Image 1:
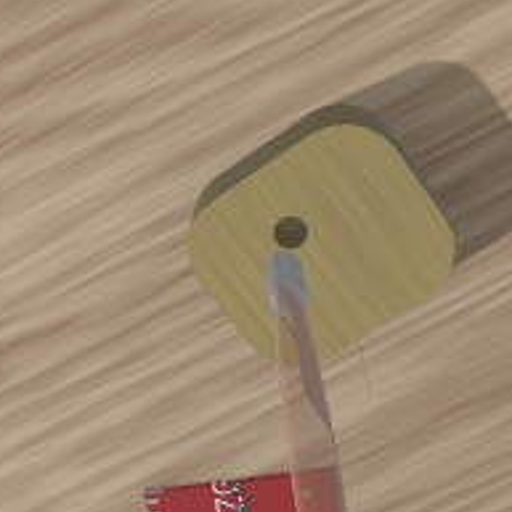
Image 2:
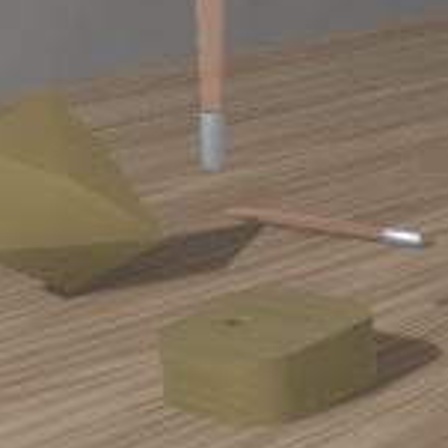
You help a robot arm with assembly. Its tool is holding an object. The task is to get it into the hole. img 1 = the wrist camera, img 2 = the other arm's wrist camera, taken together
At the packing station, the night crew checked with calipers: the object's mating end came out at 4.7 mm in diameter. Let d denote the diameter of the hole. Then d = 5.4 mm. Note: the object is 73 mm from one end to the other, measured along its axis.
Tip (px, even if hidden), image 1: [283, 261]
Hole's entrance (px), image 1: [291, 233]
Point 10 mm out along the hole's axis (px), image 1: [291, 256]
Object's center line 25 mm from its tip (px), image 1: [297, 356]
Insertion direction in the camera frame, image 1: [-0.01, -0.30, 0.95]
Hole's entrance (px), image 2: [238, 320]
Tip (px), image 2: [213, 168]
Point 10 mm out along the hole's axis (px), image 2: [234, 272]
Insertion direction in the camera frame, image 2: [0.08, 0.94, 0.32]
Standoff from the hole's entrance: 29.4 mm
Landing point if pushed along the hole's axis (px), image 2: [226, 311]
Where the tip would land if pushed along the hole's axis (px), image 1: [283, 192]

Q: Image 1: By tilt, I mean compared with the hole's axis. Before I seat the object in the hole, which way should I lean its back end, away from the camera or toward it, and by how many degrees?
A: Toward the camera, by 4 degrees.

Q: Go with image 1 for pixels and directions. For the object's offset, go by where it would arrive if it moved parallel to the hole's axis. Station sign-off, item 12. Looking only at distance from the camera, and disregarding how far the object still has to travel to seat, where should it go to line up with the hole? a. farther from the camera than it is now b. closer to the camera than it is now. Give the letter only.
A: a

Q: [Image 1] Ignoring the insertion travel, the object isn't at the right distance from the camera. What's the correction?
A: Move it farther from the camera.

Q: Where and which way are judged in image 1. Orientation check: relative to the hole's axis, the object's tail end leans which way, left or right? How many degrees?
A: 4° right

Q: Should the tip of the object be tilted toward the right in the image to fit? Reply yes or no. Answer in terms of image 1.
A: yes

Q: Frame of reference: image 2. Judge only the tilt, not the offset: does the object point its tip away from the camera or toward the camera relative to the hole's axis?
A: Away

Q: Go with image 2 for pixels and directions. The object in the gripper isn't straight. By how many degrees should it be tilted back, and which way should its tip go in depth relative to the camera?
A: 3°, tip toward the camera
